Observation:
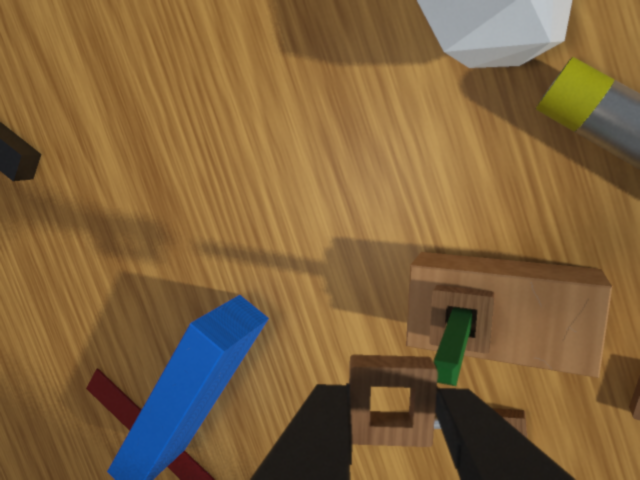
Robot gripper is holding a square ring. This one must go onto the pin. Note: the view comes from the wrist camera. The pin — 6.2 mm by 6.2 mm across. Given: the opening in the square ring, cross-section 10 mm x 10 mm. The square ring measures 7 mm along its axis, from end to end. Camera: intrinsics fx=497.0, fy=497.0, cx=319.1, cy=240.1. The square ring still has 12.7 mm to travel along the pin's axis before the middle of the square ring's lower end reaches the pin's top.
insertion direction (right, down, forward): [0.36, -0.19, 0.91]
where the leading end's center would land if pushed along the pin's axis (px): (400, 370)

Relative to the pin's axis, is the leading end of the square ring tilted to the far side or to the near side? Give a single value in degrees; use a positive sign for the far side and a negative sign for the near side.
6
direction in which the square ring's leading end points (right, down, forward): [0.04, -0.20, 0.98]

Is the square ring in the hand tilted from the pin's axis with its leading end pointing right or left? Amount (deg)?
18° left

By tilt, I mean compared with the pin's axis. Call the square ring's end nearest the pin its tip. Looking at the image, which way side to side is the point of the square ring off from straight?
Left

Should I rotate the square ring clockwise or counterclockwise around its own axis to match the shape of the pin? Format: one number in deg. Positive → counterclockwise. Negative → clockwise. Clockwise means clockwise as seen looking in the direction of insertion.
0
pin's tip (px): (444, 375)

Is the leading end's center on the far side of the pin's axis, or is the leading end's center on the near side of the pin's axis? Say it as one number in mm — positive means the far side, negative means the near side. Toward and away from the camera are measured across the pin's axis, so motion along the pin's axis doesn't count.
3.9

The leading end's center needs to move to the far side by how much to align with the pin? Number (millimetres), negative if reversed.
-3.9

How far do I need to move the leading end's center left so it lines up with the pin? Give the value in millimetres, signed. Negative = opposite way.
-10.6

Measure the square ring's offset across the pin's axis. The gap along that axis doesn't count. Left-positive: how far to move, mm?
-10.6 mm

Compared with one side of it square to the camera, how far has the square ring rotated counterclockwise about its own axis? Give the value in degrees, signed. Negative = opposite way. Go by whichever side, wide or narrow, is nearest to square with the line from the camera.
-13
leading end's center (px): (389, 392)
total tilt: 19°
